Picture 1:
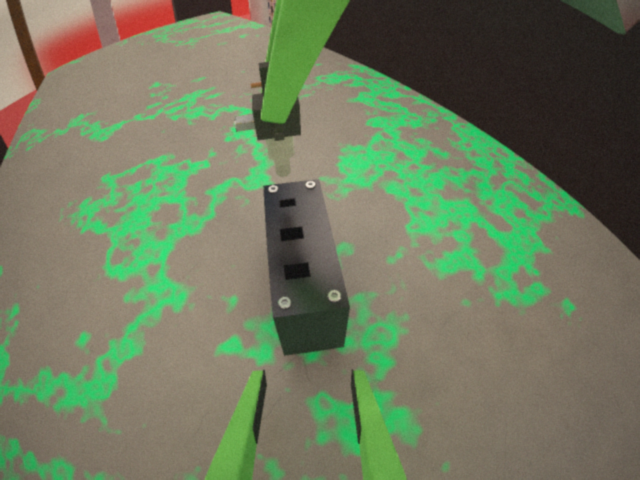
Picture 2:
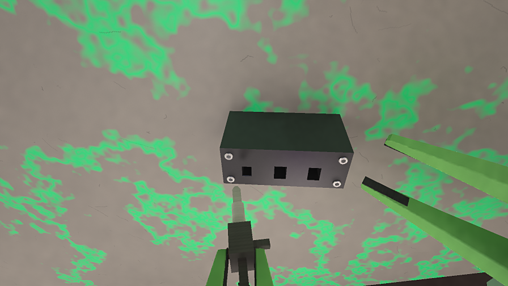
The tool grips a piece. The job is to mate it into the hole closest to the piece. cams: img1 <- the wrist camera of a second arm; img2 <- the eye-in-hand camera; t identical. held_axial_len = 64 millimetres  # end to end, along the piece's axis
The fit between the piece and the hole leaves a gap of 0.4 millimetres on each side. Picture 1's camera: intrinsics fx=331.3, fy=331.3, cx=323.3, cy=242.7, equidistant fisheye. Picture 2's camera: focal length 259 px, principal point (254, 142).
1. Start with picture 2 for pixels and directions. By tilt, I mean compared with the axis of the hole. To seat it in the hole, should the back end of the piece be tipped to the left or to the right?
left
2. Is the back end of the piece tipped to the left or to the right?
right
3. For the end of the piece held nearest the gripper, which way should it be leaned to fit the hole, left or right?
left
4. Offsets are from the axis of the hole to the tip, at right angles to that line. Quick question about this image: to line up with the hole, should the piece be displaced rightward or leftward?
It should be displaced rightward.
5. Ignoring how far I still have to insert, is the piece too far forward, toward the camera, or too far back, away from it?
It's too far back.
